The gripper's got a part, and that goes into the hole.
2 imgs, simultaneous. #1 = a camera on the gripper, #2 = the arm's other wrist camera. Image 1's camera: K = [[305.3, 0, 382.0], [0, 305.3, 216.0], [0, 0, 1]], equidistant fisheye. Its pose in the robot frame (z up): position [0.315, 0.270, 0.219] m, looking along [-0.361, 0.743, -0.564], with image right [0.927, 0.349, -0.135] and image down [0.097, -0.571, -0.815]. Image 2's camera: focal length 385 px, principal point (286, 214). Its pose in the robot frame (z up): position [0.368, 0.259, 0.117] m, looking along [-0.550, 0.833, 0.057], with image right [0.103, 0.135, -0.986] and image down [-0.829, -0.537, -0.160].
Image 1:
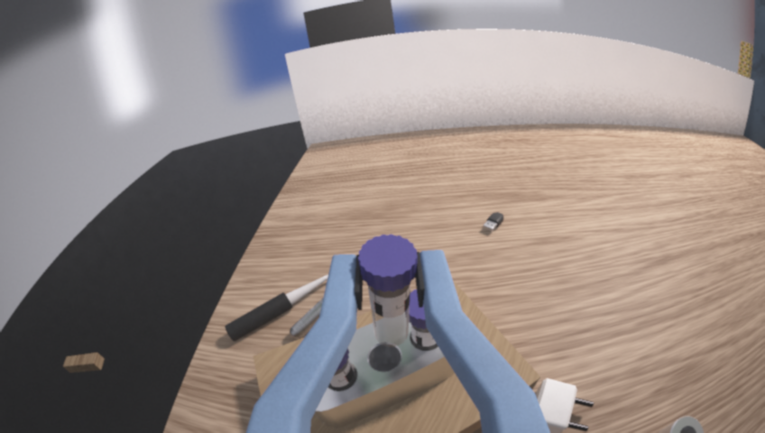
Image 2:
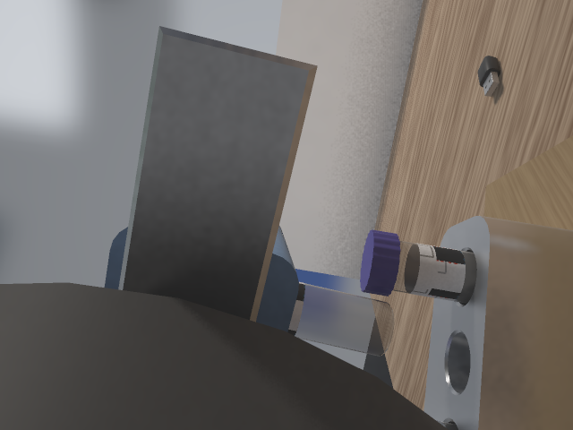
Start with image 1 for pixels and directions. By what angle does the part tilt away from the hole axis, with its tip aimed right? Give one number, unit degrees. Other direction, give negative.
-4

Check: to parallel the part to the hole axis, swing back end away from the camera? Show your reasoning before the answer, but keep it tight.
Tip at (391, 332)
50 mm back along its center line: (388, 269)
If it were straight, that would be at (376, 263)
The difference has a component of 8.4 px towards the camera
At about 1.77 px/mm, that's 8.4 / 1.77 = 4.7 mm
Its back end leans asin(4.7 / 50) = 5° that way, so its tip points away from the camera
Answer: Yes

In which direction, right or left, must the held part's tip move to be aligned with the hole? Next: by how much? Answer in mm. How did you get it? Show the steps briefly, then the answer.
Tip at (391, 332), hole at (384, 356)
Gap along the axis ≈ 24.6 mm
Pushed straight in, it lands at (396, 355)
Its miss has a component of 11.7 px right
Scale that way ≈ 1.76 px/mm
Offset = 11.7 / 1.76 = 6.6 mm
Answer: Left, 6.6 mm

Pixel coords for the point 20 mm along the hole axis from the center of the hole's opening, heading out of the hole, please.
(379, 338)

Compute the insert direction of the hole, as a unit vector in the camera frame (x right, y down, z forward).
[0.13, 0.81, 0.56]

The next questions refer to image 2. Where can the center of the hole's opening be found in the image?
(456, 361)

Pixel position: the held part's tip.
(384, 329)

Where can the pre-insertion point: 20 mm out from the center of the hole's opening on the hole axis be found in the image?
(394, 350)

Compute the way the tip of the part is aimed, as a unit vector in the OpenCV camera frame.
[0.97, 0.23, 0.04]

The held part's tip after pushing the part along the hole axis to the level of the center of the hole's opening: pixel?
(461, 342)

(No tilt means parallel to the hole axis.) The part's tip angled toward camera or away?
away

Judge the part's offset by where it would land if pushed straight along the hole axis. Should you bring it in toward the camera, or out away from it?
Out away from it

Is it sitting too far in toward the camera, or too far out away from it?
Too far in toward the camera

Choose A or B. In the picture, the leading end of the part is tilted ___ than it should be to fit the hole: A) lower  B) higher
A

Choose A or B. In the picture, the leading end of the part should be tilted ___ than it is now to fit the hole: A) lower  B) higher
B
